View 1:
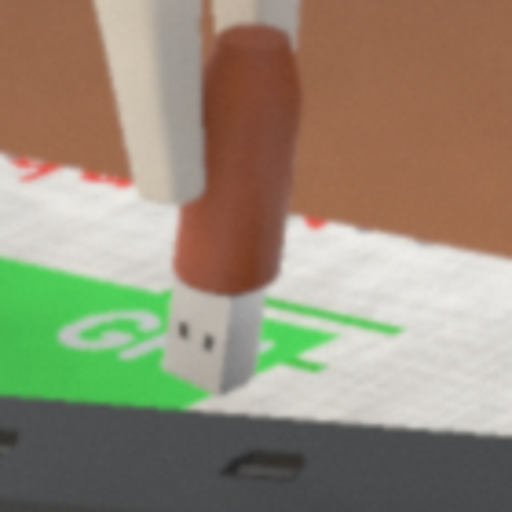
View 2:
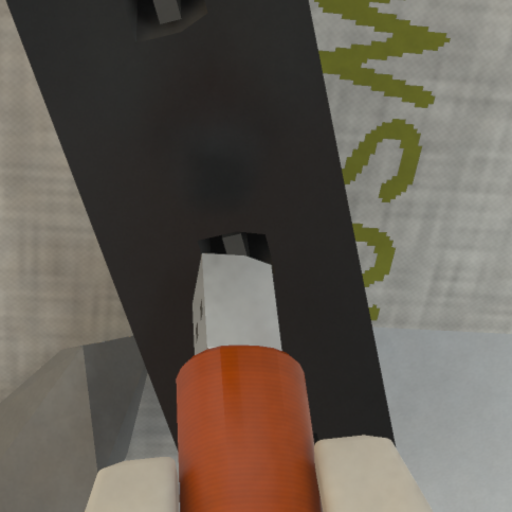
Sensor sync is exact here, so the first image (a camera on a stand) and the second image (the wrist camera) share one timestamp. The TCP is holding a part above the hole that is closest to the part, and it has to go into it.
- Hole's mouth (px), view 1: (266, 464)
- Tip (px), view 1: (213, 375)
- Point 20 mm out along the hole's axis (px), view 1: (256, 288)
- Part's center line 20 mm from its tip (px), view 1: (234, 205)
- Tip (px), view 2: (231, 279)
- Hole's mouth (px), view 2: (238, 261)
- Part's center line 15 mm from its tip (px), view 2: (242, 402)
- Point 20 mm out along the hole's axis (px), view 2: (253, 383)
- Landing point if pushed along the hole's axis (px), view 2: (225, 225)
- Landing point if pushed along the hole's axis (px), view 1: (218, 461)
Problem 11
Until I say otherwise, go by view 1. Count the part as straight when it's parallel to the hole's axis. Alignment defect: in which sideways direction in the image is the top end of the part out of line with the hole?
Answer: Right
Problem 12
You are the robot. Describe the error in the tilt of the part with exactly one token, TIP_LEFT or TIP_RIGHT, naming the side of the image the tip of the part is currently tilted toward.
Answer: TIP_LEFT
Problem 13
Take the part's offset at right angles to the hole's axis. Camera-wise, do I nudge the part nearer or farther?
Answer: nearer
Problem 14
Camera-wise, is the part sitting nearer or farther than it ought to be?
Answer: farther
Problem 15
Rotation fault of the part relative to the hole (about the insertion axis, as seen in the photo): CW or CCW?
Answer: CW
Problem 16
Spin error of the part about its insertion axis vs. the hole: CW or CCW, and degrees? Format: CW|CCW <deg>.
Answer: CW 21
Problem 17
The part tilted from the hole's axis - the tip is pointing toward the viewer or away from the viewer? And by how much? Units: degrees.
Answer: 7° away
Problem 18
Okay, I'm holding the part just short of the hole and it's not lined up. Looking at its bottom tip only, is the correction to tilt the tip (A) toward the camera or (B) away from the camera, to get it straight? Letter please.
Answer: A
